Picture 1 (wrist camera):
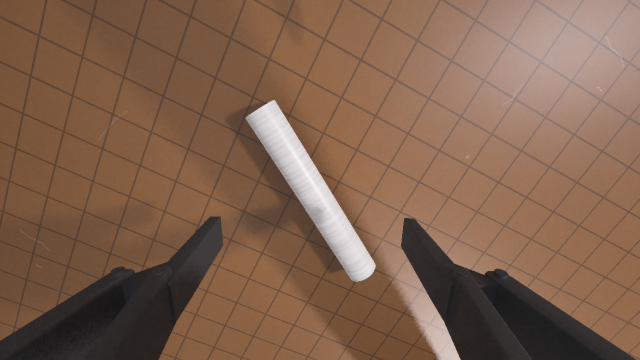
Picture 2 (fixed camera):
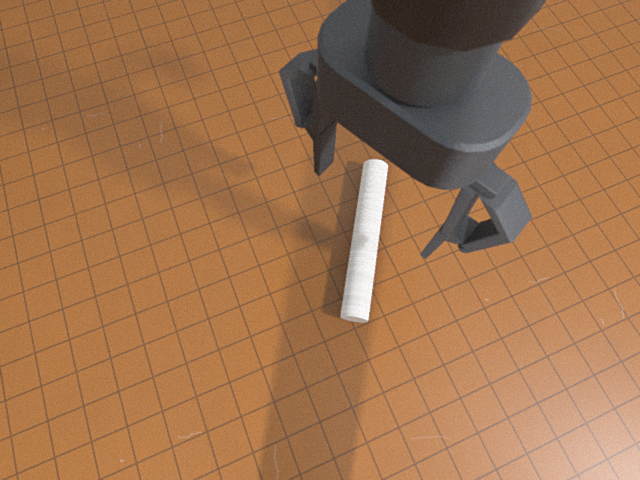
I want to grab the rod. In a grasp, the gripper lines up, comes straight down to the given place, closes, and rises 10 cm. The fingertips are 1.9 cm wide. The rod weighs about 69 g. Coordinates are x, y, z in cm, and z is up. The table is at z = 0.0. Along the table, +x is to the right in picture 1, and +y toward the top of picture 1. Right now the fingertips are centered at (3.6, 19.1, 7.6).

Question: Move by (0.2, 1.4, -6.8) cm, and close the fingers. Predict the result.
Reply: It's held firmly, and lifts cleanly.

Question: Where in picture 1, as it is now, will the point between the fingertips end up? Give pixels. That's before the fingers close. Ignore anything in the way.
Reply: (316, 176)
